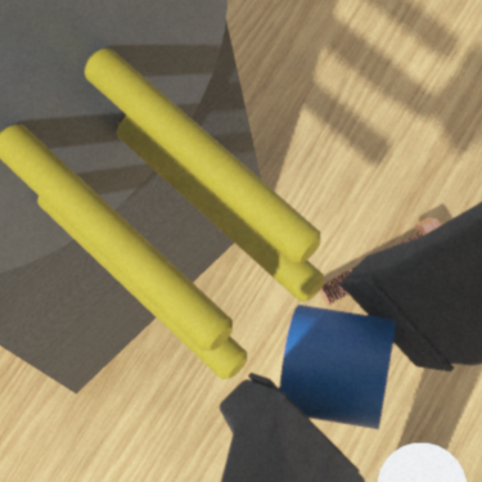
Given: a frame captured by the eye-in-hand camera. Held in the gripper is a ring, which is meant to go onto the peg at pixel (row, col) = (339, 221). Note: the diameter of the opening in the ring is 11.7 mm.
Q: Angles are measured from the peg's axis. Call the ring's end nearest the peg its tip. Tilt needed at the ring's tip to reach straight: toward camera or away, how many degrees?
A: Away, 4°
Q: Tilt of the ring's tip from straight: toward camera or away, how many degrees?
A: Toward, 4°
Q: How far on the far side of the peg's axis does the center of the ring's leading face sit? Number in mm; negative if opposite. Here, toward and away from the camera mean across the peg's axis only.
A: -14
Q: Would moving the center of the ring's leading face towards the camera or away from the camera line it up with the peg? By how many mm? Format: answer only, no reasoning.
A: 14 mm away
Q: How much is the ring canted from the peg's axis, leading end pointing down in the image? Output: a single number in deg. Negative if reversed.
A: 33
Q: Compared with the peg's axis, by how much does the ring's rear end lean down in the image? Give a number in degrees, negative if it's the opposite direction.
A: -33
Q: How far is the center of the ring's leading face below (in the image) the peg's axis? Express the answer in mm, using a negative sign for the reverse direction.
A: -6
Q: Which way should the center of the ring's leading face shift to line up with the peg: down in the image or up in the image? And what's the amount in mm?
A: 6 mm down
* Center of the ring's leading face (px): (289, 358)
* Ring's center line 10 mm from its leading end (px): (342, 367)
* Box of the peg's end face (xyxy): [210, 327, 232, 350]
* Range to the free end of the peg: 17.0 cm
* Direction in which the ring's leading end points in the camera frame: [-0.99, -0.16, 0.05]
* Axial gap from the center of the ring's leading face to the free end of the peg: 16 mm
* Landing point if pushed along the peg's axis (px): (227, 301)
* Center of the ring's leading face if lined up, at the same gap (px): (278, 392)
